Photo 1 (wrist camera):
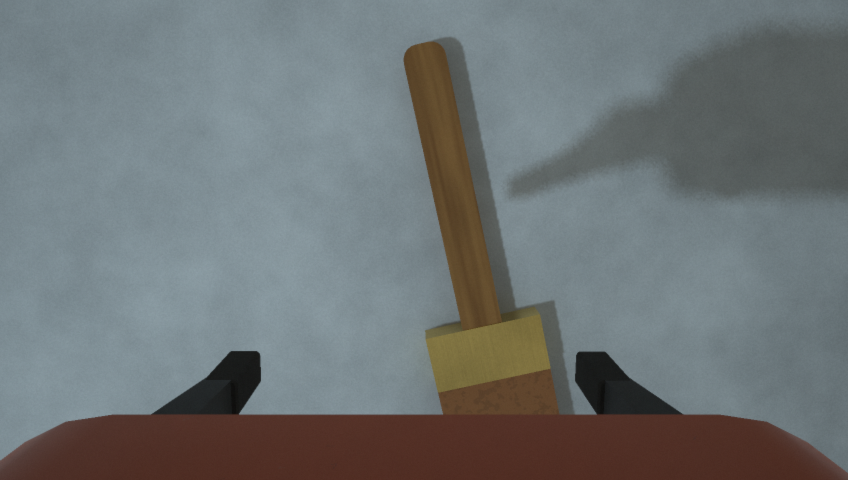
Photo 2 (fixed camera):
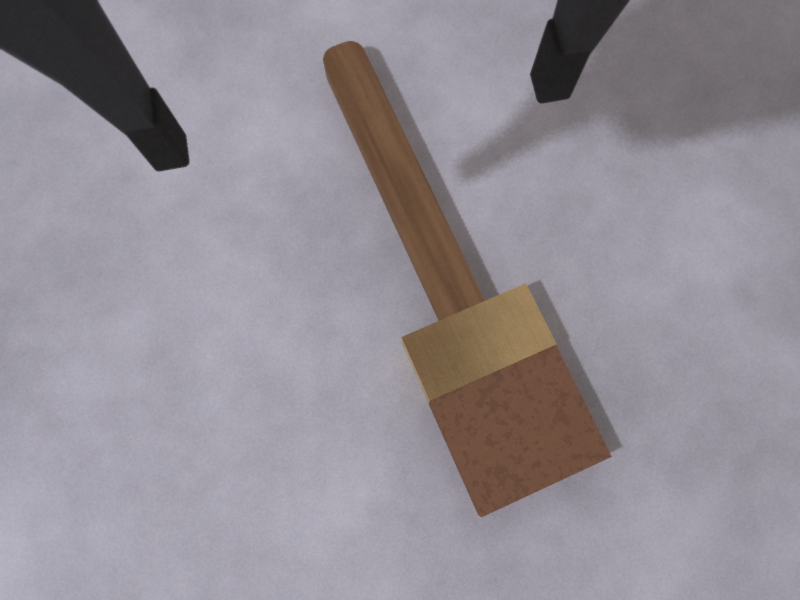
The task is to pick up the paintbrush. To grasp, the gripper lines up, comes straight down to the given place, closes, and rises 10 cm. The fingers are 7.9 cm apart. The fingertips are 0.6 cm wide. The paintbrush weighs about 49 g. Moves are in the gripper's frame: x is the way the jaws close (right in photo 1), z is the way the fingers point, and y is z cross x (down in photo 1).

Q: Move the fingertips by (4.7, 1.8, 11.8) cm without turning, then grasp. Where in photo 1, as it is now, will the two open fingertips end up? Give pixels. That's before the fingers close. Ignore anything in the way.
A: (434, 309) and (608, 310)

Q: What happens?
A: It's held firmly, and lifts cleanly.
